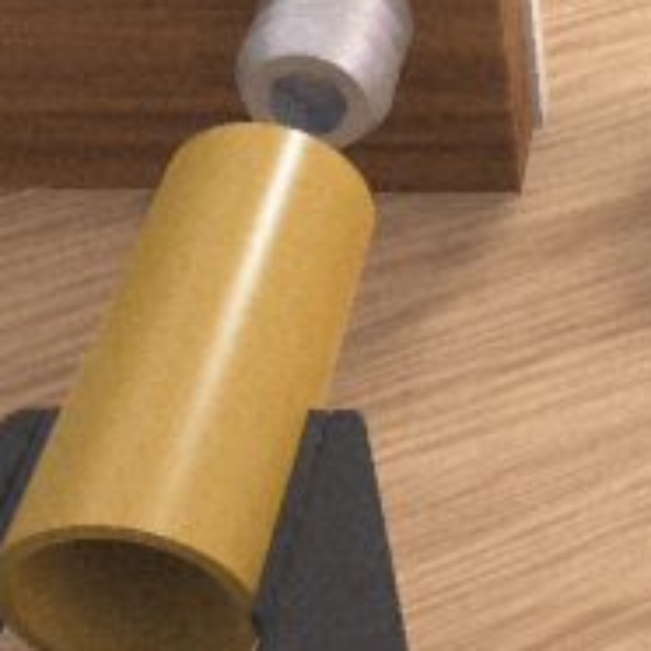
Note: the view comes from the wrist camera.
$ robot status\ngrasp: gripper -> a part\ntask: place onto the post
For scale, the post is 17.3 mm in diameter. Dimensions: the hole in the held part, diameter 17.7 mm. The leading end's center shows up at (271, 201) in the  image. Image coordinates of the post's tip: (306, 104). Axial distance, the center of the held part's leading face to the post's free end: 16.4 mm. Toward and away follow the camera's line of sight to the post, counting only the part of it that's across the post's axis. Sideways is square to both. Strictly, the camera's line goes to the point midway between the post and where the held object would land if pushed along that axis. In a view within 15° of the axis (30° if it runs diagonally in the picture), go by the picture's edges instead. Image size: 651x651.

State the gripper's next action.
It's lined up and straight, so guide it straight on.

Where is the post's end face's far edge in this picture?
(291, 147)

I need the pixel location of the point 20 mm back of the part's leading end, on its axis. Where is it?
(221, 342)

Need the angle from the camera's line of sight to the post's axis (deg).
40

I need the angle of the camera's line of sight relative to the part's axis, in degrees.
43

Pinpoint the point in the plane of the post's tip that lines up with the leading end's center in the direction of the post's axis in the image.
(306, 104)

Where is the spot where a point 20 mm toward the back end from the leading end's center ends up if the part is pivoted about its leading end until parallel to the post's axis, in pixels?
(221, 342)

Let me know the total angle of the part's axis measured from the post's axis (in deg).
0
